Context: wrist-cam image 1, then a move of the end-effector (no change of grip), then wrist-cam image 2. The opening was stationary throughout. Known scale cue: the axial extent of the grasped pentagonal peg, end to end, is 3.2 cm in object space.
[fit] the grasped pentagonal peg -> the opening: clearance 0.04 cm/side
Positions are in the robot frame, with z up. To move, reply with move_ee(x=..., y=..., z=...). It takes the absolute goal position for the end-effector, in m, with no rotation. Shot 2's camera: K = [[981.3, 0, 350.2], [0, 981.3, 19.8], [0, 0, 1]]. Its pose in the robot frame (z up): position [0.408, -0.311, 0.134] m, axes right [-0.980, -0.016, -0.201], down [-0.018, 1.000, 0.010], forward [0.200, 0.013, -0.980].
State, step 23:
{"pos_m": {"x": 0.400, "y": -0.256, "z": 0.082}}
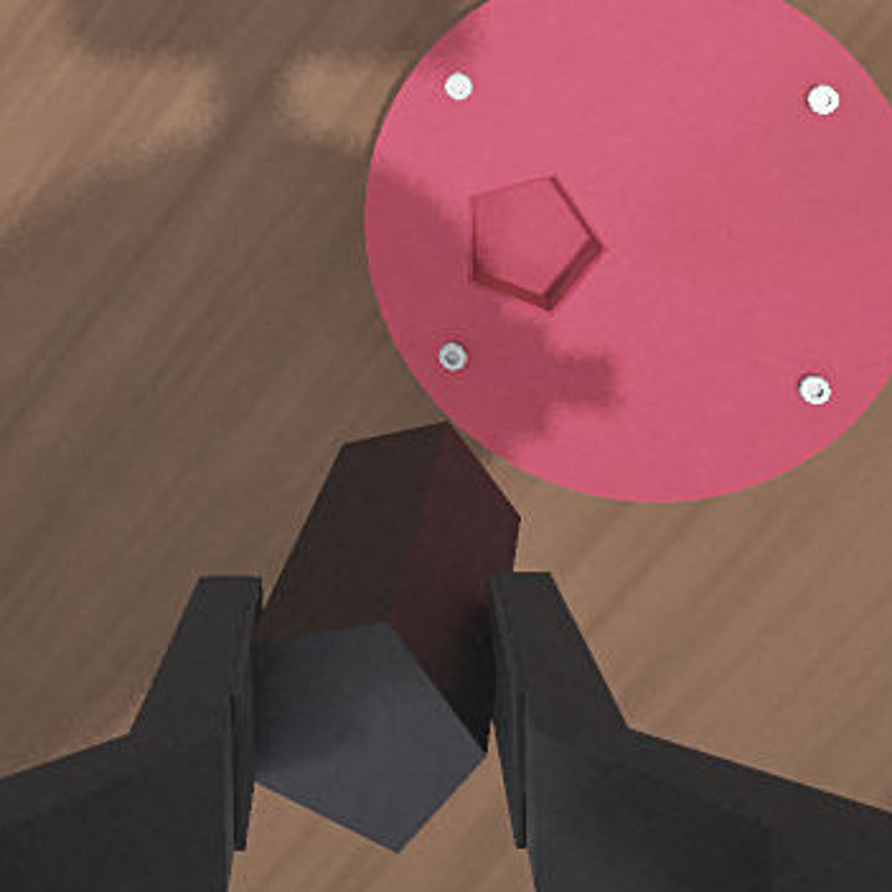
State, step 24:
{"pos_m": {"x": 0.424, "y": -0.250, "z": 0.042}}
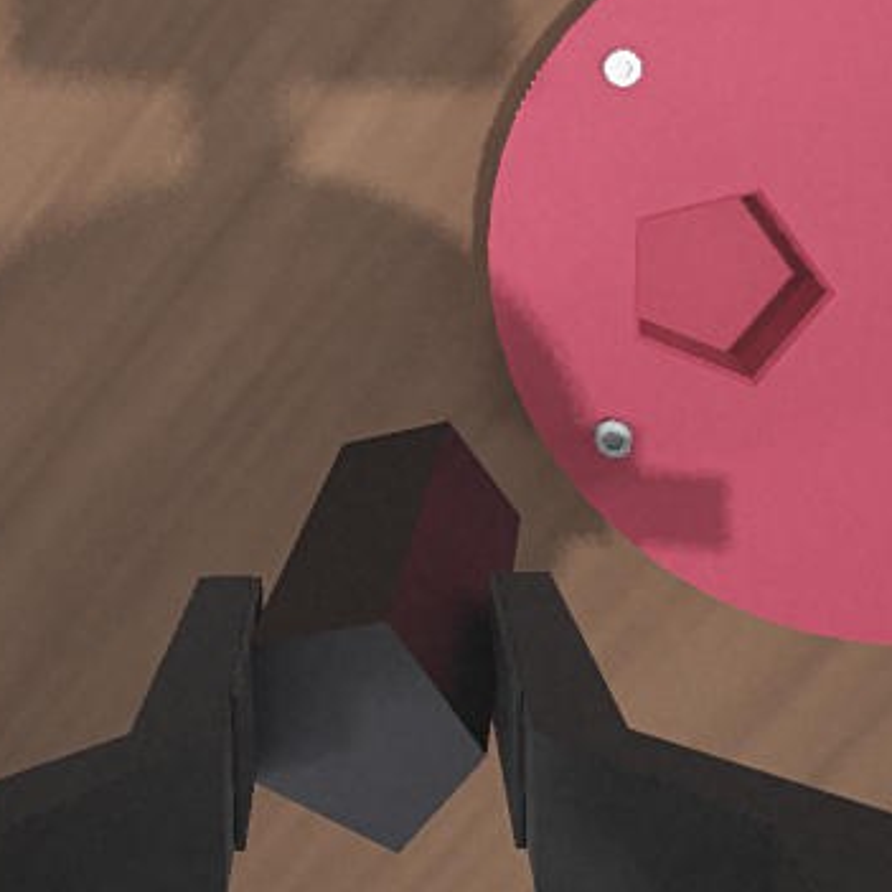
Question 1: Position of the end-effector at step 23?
{"x": 0.400, "y": -0.256, "z": 0.082}
